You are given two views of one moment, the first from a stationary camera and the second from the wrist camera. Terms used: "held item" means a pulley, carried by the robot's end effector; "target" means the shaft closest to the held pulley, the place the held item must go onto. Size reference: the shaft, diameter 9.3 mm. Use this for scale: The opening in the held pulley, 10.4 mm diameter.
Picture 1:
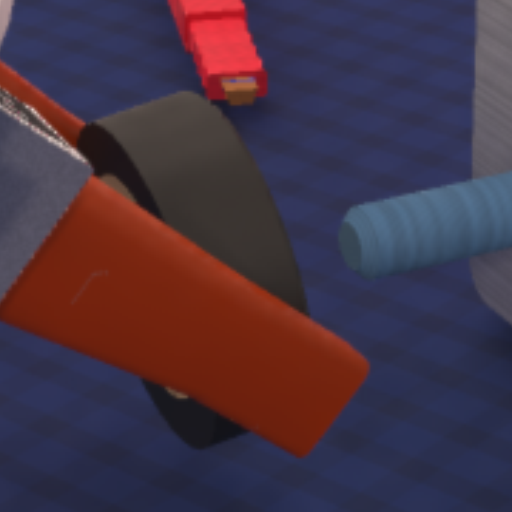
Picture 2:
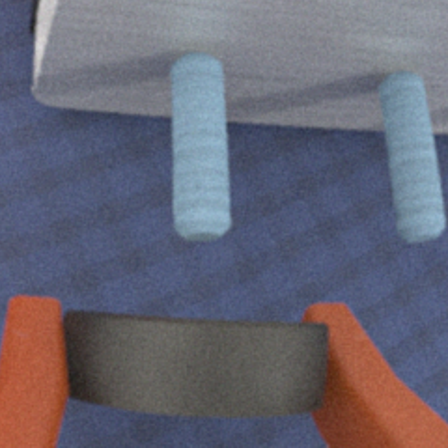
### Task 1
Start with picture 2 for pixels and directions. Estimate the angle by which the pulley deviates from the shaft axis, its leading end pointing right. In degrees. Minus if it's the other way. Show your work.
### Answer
Leading end at [197, 318]
10 mm back along its center line: [191, 380]
If it were straight, that would be at [196, 381]
The difference has a component of 5.5 px left
At about 6.48 px/mm, that's 5.5 / 6.48 = 0.8 mm
Its rear end leans asin(0.8 / 10) = 5° that way, so its leading end points right
Final answer: 5
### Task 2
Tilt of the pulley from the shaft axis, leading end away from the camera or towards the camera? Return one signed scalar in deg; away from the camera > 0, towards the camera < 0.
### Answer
-8
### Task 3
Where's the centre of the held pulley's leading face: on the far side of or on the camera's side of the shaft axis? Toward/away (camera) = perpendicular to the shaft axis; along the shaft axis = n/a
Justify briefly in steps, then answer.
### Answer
Picture 2: leading end at [197, 318], shaft at [202, 236]
Picture 1: leading end at [242, 252], shaft at [350, 246]
Let g be the gap along the axis, d the offset away from picture 2's camera, and s the offset to the right in picture 2
s ≈ -0.9 mm
In picture 2 it looks 13.0 mm out along the axis: 0.97 g + 0.24 d = 13.0
In picture 1 it looks -2.2 mm across the axis (down is positive): 0.98 d + 0.19 s = -2.2
Solving: g = 13.9 mm, d = -2.1 mm
Final answer: camera's side
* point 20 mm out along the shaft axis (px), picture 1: [201, 280]
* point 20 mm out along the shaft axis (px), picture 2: [202, 357]
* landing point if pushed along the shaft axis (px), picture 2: [196, 234]
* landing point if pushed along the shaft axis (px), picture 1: [344, 228]
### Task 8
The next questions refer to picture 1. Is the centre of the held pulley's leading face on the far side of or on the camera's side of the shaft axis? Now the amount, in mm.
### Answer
far side, 0.5 mm
